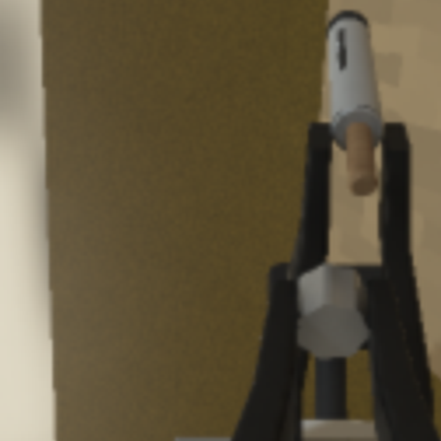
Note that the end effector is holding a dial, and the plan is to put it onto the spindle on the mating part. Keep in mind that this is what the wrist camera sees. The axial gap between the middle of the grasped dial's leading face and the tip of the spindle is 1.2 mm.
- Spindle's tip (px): (363, 186)
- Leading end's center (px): (331, 289)
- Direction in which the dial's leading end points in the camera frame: [-0.01, -0.52, 0.86]
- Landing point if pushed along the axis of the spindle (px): (331, 286)
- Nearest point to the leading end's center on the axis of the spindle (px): (363, 189)

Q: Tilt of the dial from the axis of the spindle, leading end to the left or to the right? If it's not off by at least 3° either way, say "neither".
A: neither

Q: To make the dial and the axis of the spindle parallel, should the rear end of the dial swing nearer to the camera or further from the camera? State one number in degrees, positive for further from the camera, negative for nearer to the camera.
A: 0

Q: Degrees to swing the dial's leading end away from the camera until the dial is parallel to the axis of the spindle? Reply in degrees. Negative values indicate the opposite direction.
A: 0

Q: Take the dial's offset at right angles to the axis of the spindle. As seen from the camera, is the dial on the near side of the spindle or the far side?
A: far

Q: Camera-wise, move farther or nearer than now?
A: Nearer
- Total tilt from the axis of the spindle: 0°
